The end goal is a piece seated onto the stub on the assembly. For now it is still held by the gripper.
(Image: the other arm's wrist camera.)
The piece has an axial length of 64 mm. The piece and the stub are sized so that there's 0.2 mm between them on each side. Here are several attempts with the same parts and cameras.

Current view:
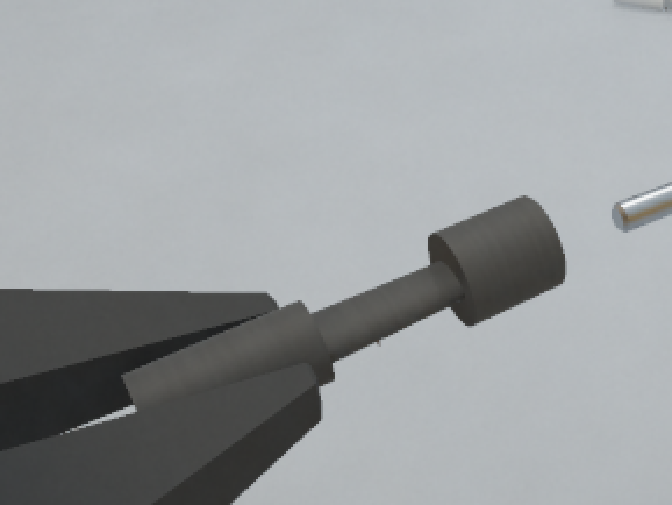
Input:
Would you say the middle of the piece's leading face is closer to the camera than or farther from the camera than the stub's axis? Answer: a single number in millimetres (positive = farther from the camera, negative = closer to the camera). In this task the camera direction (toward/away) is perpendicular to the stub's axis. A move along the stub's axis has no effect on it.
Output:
-3.1
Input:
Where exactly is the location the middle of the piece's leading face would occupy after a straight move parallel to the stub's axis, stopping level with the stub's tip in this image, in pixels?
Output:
[621, 209]

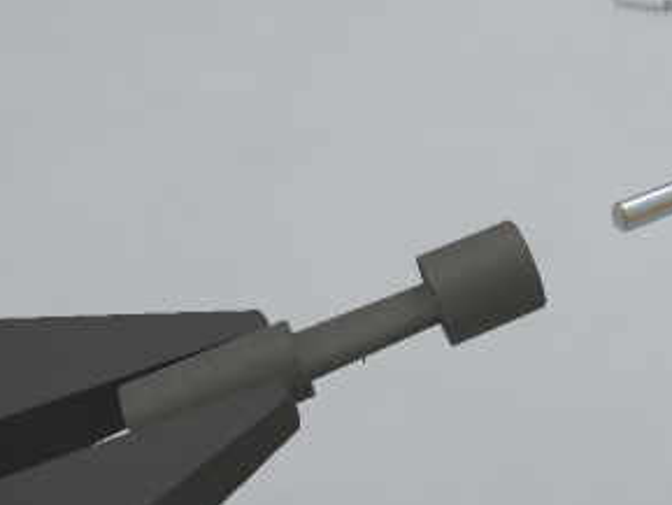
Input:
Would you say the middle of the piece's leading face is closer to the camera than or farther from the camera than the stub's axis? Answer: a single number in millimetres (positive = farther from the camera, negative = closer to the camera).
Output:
2.6
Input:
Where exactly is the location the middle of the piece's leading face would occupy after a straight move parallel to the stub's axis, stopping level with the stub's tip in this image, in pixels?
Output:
[614, 228]

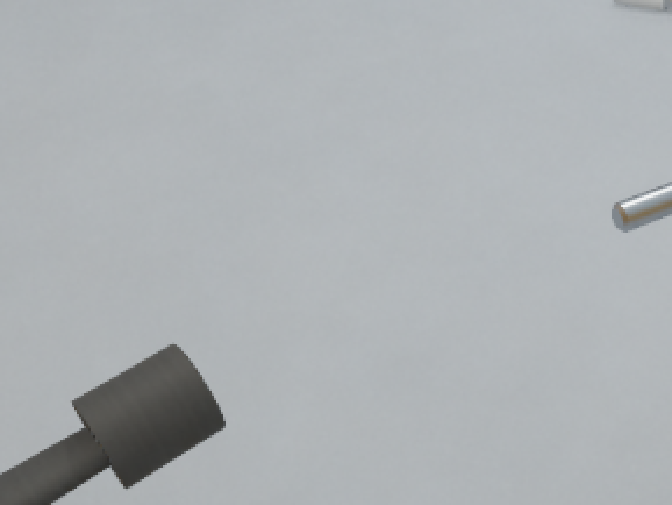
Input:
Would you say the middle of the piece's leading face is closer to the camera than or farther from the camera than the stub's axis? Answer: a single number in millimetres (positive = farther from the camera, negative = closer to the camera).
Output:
21.1
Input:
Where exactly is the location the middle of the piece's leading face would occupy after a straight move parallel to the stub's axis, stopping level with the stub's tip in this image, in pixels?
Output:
[574, 239]

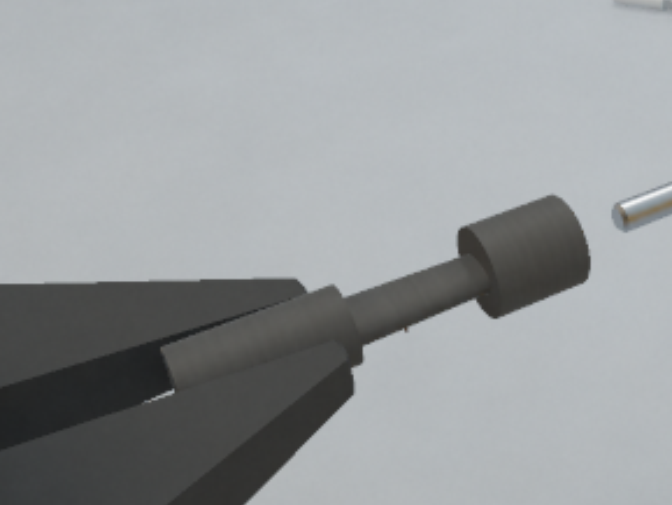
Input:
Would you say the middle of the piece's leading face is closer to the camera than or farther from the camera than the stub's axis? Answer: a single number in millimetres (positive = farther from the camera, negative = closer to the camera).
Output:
0.0
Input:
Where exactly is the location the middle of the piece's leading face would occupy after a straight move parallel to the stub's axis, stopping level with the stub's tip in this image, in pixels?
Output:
[617, 219]

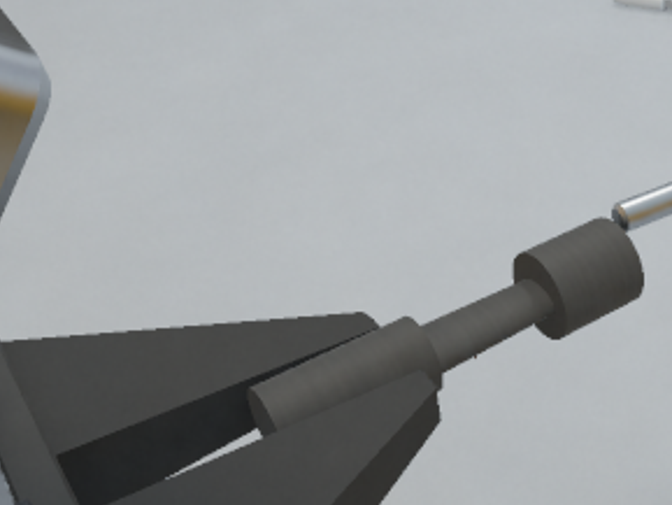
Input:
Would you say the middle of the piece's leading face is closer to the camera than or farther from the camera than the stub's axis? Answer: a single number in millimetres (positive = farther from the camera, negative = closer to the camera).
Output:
4.2
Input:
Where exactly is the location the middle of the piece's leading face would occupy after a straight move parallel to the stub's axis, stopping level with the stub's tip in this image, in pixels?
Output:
[621, 256]
